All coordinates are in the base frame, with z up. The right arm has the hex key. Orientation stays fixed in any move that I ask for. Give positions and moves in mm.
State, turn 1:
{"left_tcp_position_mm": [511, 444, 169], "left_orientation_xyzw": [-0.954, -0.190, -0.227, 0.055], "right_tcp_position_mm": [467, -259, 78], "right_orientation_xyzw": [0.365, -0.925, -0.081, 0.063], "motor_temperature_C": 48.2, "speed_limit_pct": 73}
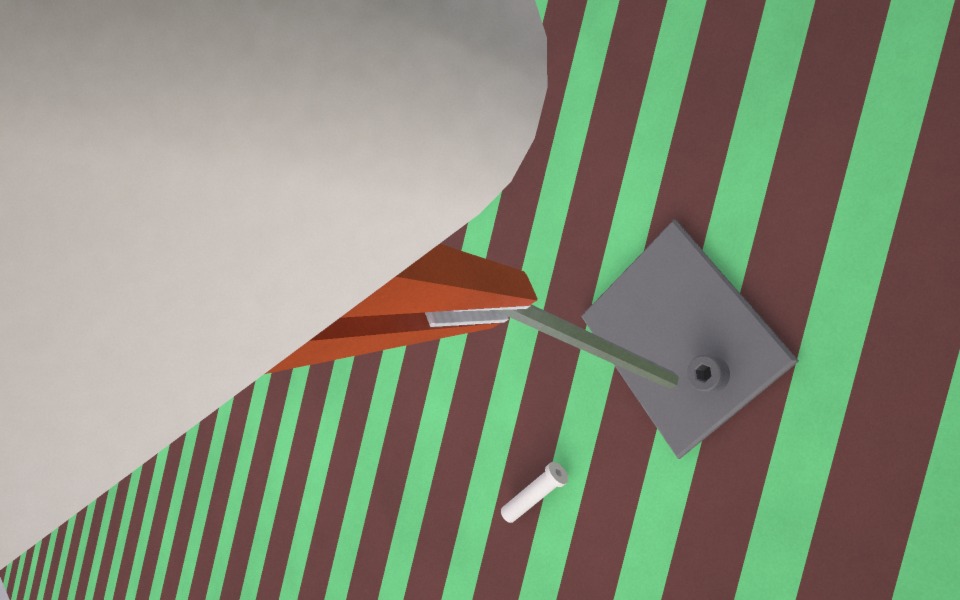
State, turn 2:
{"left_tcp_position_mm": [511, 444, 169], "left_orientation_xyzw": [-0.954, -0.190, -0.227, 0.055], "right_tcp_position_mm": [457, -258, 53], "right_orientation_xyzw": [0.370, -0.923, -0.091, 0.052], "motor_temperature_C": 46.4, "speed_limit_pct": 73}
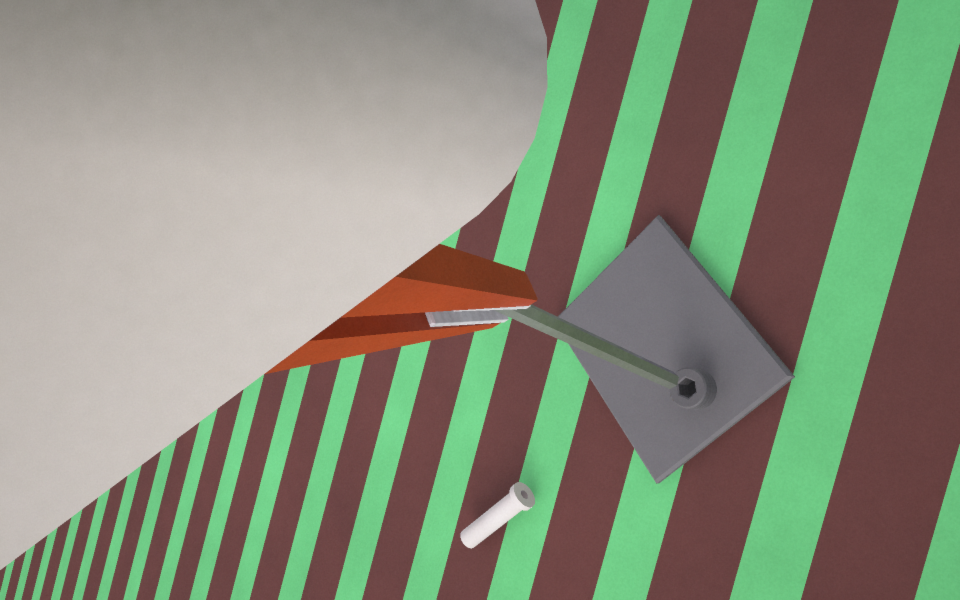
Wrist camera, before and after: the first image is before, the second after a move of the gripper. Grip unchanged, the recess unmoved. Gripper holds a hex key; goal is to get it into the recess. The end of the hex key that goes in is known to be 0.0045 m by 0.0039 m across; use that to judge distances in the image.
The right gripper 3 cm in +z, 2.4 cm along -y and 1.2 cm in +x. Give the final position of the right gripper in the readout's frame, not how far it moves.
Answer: [469, -282, 83]

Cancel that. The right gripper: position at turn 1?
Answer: [467, -259, 78]

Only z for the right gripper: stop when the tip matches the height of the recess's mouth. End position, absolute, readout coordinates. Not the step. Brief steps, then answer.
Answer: Now at [457, -258, 53]
Move by [0, 0, -8]
x: 457 + 0 = 457
y: -258 + 0 = -258
z: 53 - 8 = 45
Answer: [457, -258, 45]
